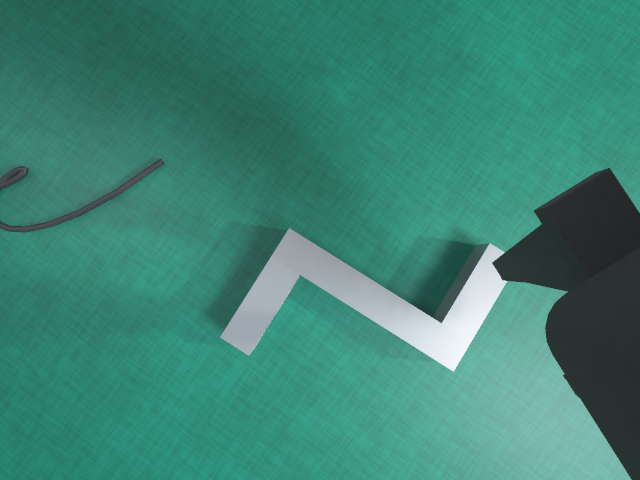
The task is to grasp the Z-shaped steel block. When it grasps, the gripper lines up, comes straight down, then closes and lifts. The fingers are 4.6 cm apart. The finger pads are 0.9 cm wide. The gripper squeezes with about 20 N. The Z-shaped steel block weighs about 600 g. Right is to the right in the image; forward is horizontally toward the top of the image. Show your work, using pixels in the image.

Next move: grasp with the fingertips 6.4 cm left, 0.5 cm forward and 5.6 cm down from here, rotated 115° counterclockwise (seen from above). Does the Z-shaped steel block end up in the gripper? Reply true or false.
Open fingertips: [347, 330] and [391, 264]
Their height above the table: 1.1 cm
Way in: clear.
The fingers overlap it by 0.7 cm from their tips.
Width at the pads: 1.8 cm
Once gripped, the pads press on it head-on.
Weight: about 600 g
Center of mass: [368, 297], 0.1 cm horizontally from the middle of where it's gripped
The pads can hold that.
Answer: true
